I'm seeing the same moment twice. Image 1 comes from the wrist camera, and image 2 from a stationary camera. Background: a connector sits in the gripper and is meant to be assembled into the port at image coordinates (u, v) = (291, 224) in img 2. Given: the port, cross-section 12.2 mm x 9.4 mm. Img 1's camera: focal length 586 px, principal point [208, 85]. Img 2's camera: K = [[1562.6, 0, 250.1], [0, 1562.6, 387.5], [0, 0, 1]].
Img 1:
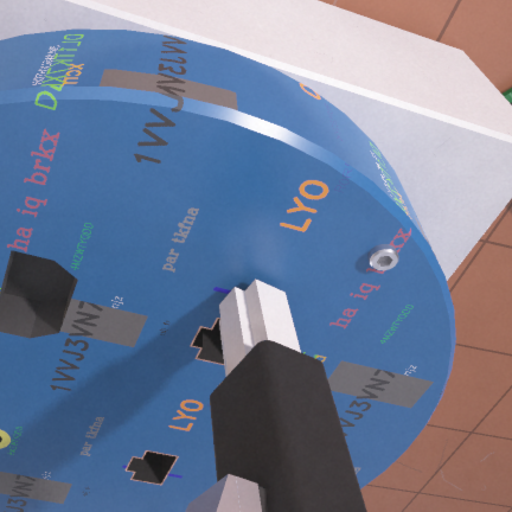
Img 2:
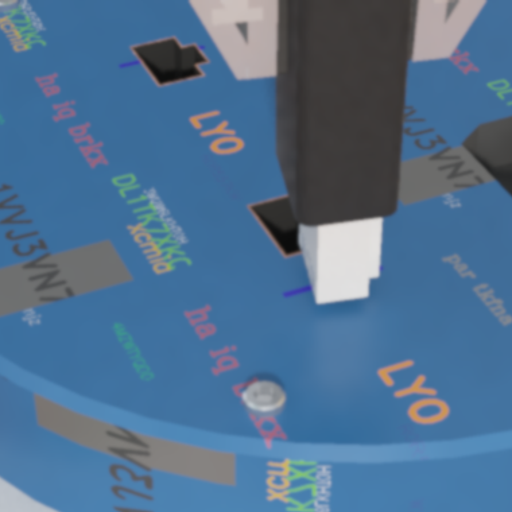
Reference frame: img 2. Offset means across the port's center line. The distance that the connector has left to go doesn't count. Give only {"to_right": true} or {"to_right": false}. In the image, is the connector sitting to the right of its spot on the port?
{"to_right": true}
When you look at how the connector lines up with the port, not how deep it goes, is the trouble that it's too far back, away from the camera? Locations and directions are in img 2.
No
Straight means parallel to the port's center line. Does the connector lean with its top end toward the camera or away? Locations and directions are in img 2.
toward
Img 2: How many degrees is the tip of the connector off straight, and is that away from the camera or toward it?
5°, away from the camera
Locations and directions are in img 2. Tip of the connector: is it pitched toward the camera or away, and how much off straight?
Away, 5°
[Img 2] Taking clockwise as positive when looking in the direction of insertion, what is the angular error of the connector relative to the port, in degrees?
14°
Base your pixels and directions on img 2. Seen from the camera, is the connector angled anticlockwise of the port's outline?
No
